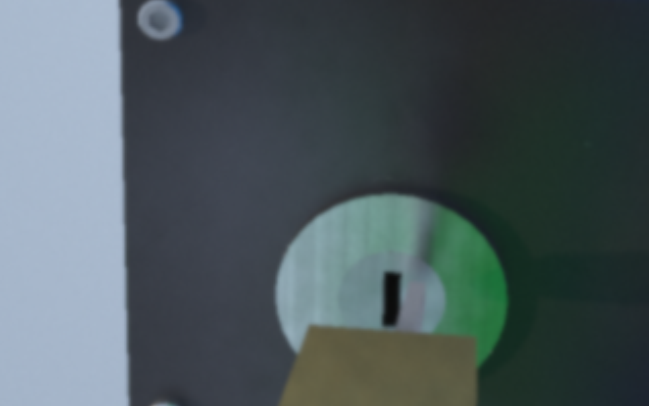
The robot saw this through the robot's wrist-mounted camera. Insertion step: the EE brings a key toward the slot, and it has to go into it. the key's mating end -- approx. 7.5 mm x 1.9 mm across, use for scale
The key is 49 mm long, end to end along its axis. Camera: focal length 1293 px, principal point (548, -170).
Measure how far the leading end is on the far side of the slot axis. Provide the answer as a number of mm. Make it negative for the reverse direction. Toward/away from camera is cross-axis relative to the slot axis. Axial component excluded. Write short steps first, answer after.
Leading end at (417, 302), slot at (391, 299)
Gap along the axis ≈ 3.6 mm
Pushed straight in, it lands at (419, 285)
Its miss has a component of 17.9 px to the near side
Scale that way ≈ 7.07 px/mm
Offset = 17.9 / 7.07 = 2.5 mm
Answer: -2.5
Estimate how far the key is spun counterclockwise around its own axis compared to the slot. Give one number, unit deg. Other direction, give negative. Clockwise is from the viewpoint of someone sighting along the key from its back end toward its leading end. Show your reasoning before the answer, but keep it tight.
Across its leading end, its midline runs from (409, 301) to (425, 303)
Matched to the slot, that would run from (409, 301) to (425, 302)
So it's rolled about 2° clockwise
Answer: -2
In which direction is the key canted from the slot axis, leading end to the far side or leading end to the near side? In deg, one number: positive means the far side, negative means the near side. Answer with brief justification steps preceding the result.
If it were straight, the key would be seen about 34° from end-on
It's seen about 23° from end-on
Its back end leans 34 - 23 = 11° to the near side, so its leading end points to the far side
Answer: 11
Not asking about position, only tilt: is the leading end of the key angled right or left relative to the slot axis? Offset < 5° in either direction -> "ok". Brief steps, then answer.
Leading end at (417, 302)
10 mm back along its center line: (407, 338)
If it were straight, that would be at (409, 353)
The difference has a component of 4.0 px left
At about 8.69 px/mm, that's 4.0 / 8.69 = 0.5 mm
Its back end leans asin(0.5 / 10) = 3° that way, so its leading end points right
Answer: ok
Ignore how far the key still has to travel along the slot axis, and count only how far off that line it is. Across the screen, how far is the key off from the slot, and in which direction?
3.2 mm to the right
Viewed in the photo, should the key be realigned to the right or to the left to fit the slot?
Left
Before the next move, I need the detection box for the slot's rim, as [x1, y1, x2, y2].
[381, 271, 401, 327]
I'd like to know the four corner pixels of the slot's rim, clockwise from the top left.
(383, 271), (401, 271), (399, 327), (381, 326)
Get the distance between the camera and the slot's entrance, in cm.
17.4 cm
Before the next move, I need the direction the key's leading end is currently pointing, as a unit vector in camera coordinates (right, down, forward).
[0.01, -0.05, 1.00]
